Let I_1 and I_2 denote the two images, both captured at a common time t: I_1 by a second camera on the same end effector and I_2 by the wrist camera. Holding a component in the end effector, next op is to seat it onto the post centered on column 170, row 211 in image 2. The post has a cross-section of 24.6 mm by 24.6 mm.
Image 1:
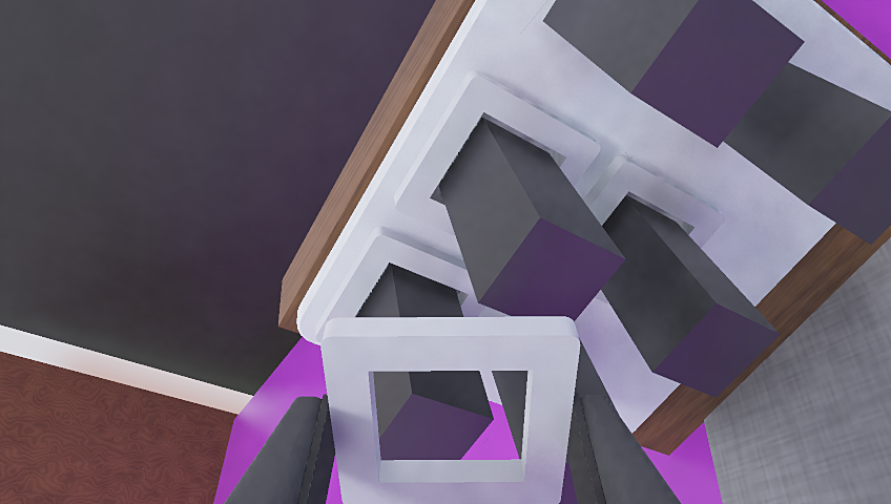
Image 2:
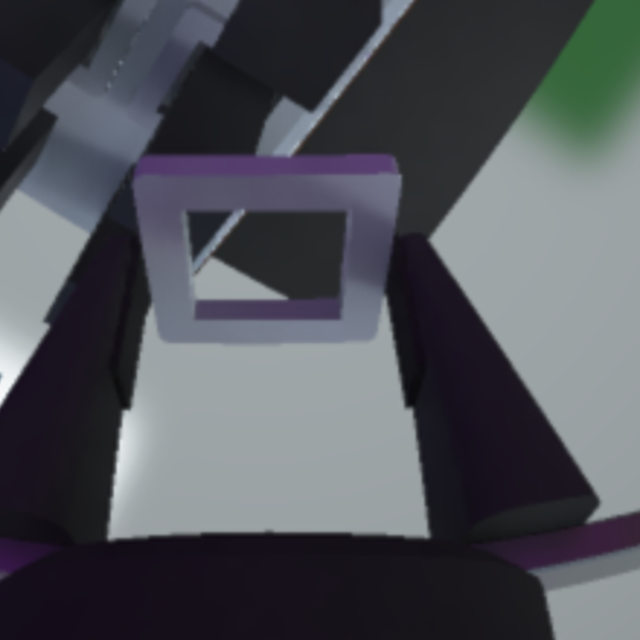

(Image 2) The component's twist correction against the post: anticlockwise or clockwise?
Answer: The twist correction is clockwise.
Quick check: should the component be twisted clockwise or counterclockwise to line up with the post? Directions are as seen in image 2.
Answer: clockwise
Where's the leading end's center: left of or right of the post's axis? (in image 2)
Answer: right
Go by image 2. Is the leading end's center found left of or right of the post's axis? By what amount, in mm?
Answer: 22.2 mm right
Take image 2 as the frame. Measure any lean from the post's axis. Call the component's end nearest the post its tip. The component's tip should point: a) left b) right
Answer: b
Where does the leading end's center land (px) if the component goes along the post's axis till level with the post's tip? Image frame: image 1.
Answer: [434, 335]
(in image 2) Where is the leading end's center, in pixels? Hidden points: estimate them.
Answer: [267, 249]
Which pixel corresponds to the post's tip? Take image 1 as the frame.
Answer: [551, 281]
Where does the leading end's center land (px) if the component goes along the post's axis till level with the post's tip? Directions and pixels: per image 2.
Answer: [283, 181]
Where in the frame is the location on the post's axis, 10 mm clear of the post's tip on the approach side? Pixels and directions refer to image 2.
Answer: [158, 238]
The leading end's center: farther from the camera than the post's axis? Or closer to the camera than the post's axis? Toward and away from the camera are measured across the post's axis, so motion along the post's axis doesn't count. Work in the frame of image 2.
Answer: closer
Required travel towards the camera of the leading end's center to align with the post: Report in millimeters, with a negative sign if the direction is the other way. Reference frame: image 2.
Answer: -19.5
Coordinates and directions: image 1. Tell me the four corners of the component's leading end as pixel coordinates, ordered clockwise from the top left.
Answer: [324, 316], [575, 315], [555, 484], [346, 485]
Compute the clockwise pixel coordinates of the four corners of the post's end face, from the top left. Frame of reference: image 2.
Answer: [147, 150], [239, 205], [191, 264], [106, 215]
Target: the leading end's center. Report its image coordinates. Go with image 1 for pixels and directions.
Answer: [450, 408]
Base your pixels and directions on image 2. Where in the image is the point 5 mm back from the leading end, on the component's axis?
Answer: [267, 267]
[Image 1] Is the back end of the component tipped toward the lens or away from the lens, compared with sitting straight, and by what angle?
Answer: Toward the lens, 5°
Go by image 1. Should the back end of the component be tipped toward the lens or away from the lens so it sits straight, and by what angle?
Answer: Away from the lens, 5°
